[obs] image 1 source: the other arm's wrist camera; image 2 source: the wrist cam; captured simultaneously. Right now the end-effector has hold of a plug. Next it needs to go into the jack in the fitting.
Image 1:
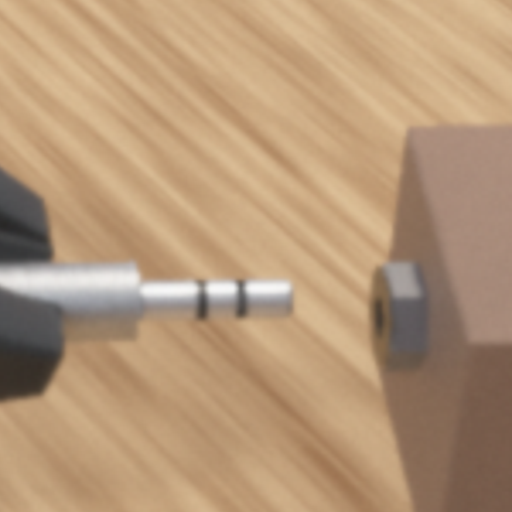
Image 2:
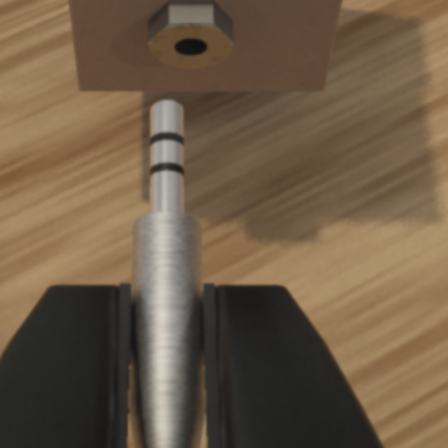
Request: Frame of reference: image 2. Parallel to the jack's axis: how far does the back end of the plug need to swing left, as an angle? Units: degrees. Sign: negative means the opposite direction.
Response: 0

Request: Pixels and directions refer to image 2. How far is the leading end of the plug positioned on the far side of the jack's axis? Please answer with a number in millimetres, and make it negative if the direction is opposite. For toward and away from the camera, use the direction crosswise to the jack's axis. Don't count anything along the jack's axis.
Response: 0

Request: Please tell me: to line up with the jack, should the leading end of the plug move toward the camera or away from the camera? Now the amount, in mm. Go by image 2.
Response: 0 mm

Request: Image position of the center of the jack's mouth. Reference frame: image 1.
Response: [379, 317]

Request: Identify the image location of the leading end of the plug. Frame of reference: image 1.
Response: [291, 298]

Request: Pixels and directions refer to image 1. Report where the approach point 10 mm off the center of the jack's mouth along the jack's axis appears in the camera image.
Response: [267, 319]

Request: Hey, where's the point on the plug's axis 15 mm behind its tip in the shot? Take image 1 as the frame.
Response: [123, 301]

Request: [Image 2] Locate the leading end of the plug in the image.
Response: [167, 104]

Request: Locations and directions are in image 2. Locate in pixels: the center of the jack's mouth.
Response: [190, 46]

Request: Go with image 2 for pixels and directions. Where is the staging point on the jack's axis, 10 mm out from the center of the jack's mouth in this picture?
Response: [192, 126]

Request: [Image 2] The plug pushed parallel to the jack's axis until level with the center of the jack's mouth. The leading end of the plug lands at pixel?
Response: [167, 46]

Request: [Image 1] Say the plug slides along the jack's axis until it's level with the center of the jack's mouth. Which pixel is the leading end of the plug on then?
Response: [375, 297]
